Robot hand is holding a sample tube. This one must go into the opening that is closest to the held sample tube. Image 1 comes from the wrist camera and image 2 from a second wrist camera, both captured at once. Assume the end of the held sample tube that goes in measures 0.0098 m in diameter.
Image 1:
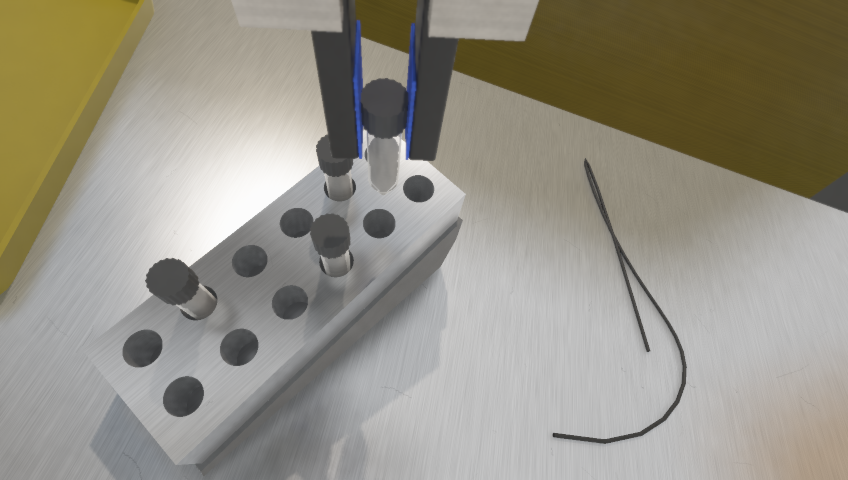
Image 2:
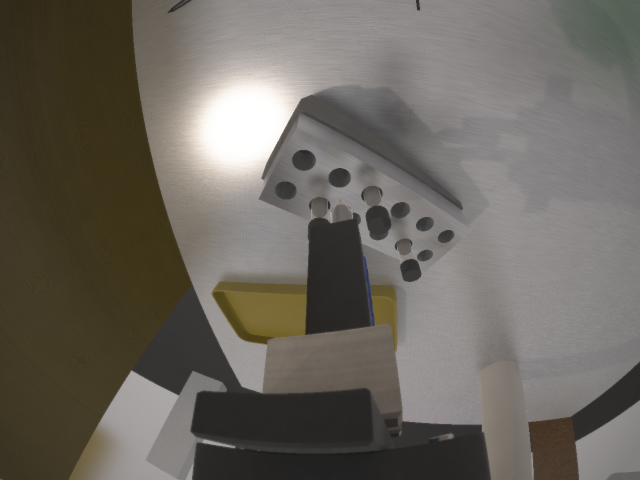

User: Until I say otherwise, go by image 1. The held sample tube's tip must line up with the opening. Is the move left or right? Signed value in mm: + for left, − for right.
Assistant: 1.4
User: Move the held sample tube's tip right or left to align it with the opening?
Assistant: Left
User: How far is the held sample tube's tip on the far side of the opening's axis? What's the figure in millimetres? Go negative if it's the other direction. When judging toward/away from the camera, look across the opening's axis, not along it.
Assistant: 0.6
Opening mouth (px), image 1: [379, 223]
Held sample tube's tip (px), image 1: [383, 192]
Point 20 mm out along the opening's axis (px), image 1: [379, 198]
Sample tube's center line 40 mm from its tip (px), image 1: [384, 117]
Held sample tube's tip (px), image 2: [340, 201]
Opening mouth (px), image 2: [339, 178]
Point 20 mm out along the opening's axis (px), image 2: [341, 199]
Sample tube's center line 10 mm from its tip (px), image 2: [341, 214]
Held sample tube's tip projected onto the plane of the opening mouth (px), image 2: [337, 176]
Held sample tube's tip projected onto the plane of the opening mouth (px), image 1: [382, 221]
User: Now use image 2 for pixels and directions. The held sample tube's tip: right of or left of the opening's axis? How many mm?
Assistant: Left, 0.8 mm
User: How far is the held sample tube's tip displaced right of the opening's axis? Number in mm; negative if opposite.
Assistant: -0.8
